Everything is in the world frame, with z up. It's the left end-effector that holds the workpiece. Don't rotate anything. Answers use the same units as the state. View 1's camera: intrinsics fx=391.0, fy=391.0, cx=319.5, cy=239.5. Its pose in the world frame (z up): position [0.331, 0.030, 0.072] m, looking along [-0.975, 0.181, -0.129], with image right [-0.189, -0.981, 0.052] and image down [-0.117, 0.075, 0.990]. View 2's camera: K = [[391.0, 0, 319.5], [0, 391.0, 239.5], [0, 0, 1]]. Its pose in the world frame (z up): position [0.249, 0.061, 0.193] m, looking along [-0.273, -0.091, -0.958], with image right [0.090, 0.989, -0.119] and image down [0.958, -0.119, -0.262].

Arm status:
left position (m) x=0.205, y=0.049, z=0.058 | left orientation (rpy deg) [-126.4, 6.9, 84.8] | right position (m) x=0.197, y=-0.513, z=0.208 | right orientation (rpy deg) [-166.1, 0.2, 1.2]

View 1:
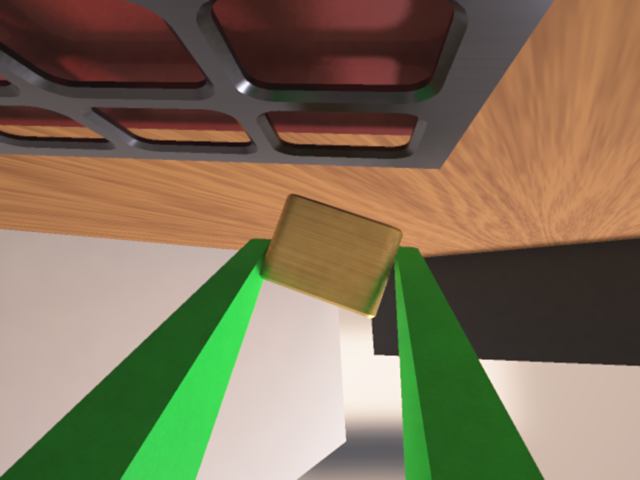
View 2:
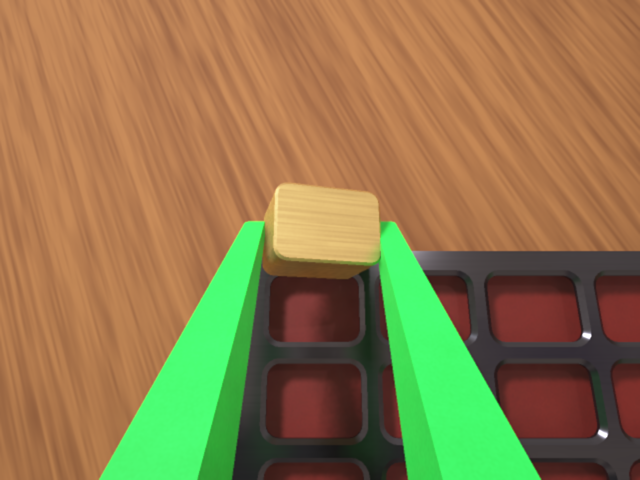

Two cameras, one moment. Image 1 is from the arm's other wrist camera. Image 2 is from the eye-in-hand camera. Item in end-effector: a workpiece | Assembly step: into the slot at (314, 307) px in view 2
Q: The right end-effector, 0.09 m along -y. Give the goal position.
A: x=0.197, y=-0.603, z=0.208
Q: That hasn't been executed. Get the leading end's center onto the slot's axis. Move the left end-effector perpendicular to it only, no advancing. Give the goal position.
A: x=0.228, y=0.049, z=0.058
